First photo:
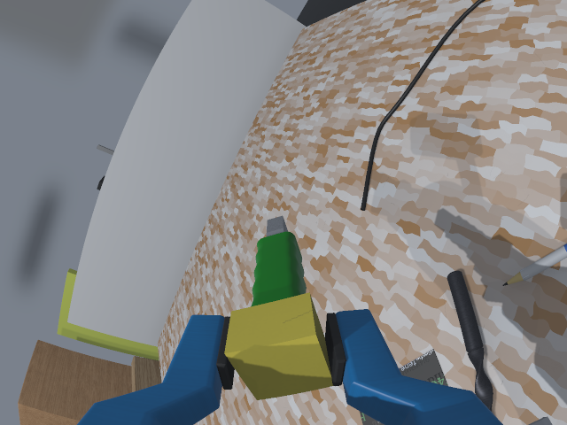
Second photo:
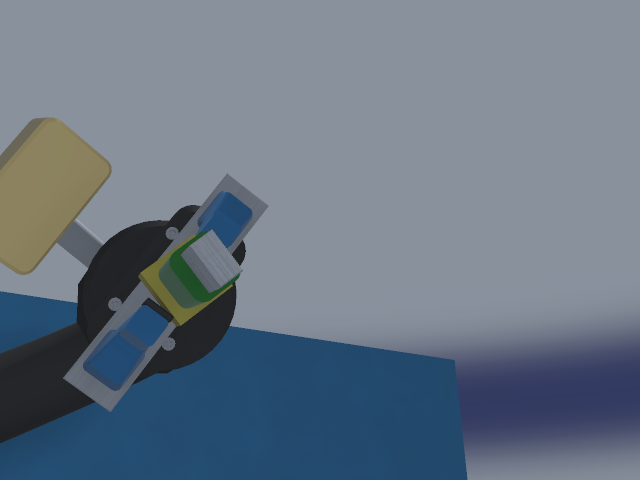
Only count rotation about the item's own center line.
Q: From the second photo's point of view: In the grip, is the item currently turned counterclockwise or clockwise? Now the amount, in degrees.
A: 15° clockwise
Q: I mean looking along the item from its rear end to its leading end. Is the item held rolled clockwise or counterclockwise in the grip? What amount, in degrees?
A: 15° counterclockwise
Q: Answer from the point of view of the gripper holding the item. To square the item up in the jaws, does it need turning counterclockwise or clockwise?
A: clockwise
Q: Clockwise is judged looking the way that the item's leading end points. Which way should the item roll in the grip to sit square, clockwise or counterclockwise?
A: clockwise
